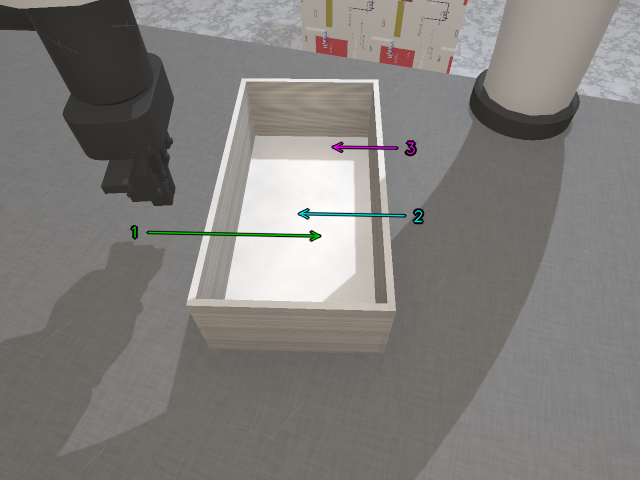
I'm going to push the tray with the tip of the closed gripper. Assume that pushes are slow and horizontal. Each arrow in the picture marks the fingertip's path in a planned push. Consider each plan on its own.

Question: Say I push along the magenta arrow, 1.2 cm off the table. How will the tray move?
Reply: It slides, and turns counterclockwise by about 20° (seen from above).

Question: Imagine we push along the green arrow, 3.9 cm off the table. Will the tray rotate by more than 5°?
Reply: Yes.
